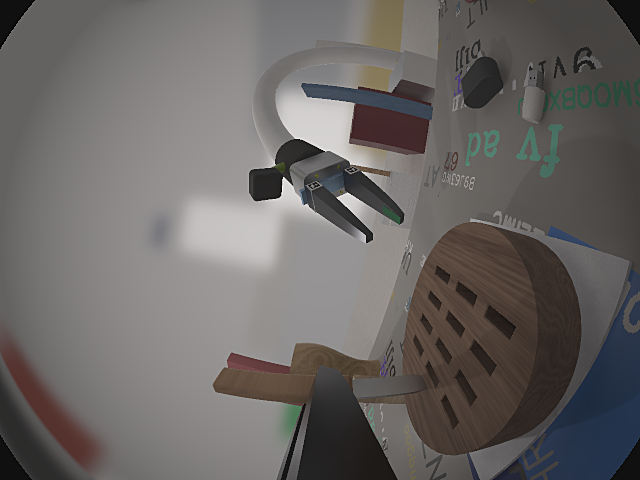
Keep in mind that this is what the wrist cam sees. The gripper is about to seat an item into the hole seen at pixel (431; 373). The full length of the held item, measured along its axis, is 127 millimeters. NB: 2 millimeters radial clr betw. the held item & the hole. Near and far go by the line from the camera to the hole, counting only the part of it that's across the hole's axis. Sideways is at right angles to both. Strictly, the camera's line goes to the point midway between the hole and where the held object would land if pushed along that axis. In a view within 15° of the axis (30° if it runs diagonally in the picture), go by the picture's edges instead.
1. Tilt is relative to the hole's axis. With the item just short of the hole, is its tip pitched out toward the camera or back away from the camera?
Out toward the camera
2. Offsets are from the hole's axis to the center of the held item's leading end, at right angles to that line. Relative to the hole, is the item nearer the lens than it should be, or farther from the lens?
Farther
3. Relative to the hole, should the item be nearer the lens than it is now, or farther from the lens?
Nearer
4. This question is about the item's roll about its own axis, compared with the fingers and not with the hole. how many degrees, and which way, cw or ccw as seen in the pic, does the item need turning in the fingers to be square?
11° ccw
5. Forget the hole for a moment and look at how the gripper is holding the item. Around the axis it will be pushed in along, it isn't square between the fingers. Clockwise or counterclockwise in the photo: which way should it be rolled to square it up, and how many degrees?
counterclockwise, 11 degrees
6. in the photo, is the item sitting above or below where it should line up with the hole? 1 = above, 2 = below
2
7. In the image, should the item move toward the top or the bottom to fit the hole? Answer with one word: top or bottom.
top
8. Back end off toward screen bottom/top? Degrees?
Toward screen bottom, 8°
